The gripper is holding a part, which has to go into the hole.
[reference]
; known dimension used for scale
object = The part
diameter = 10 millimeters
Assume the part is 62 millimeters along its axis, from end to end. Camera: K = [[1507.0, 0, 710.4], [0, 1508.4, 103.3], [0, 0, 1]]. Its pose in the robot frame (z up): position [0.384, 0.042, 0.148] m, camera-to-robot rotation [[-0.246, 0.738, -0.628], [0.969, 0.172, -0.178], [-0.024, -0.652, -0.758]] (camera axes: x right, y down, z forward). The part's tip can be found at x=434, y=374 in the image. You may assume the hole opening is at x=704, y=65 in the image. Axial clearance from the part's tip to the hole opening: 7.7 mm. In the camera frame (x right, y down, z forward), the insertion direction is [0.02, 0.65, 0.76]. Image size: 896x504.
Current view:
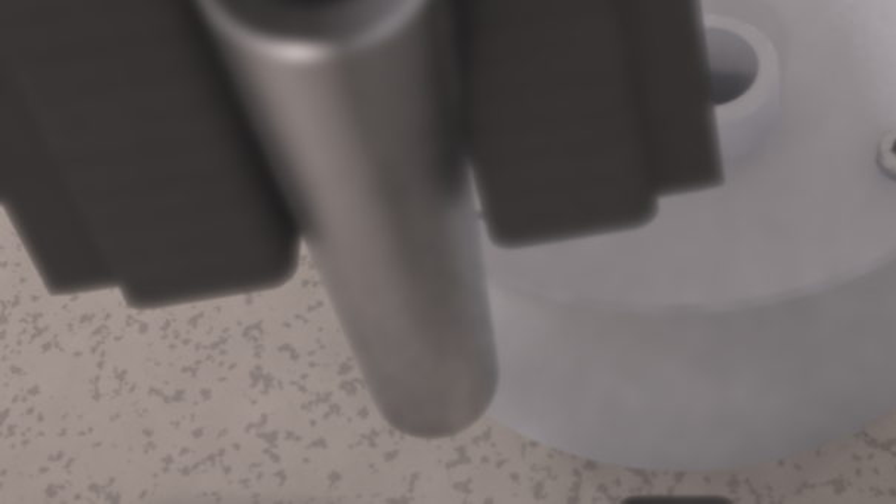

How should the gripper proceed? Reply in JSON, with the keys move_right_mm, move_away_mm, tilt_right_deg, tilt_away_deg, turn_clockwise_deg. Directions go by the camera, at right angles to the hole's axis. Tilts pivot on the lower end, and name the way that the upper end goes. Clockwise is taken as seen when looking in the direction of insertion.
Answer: {"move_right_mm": 27.2, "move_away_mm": 35.1, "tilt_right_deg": -4, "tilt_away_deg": 15, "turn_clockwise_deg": 0}

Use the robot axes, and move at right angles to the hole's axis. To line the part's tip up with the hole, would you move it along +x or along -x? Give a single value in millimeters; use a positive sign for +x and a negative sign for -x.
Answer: -43

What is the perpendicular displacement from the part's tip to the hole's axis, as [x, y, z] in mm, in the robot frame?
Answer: [-43.1, 10.6, 0.0]

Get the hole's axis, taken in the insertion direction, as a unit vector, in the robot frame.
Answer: [0.00, 0.00, -1.00]

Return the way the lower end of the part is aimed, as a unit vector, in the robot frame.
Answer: [-0.21, -0.16, -0.96]

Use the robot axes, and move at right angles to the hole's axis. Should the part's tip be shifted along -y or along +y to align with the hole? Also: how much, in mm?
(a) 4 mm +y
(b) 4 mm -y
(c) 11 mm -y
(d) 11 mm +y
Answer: d
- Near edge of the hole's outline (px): x=713, y=106
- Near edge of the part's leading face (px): x=438, y=437
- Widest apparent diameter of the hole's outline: 108 px
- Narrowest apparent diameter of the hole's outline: 80 px
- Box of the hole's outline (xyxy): [650, 26, 758, 107]
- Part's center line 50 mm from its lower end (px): x=352, y=81
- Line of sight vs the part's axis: 17 deg
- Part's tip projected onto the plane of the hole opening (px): x=449, y=423
